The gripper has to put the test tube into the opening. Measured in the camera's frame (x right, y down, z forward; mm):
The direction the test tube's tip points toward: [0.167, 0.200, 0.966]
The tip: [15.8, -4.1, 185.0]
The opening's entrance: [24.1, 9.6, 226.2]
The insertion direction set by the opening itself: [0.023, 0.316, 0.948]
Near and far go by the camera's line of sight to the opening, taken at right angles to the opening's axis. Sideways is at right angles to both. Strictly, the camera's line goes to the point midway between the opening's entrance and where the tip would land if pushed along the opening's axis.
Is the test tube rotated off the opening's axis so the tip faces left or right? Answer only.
Right
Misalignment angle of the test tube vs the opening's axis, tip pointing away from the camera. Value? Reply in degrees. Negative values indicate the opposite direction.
+8.5
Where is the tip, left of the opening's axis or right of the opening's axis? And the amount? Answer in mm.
7.1 mm left
